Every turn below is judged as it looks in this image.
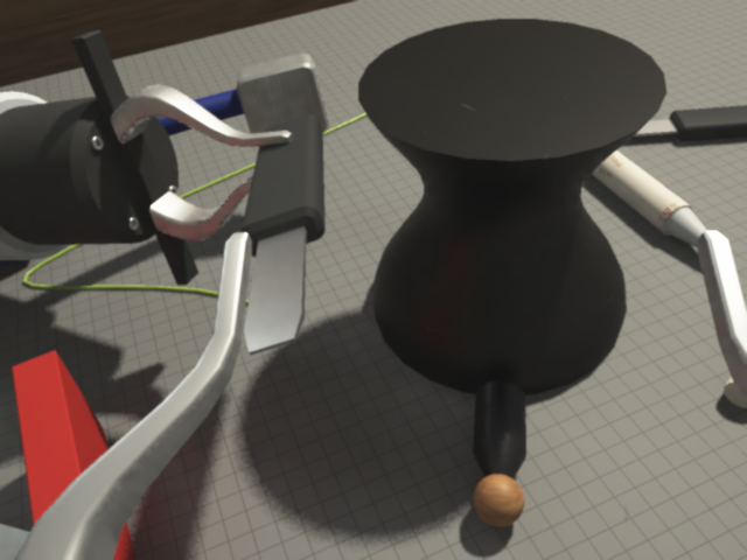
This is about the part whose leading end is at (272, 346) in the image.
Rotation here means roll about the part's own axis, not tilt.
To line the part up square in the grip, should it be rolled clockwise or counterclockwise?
clockwise
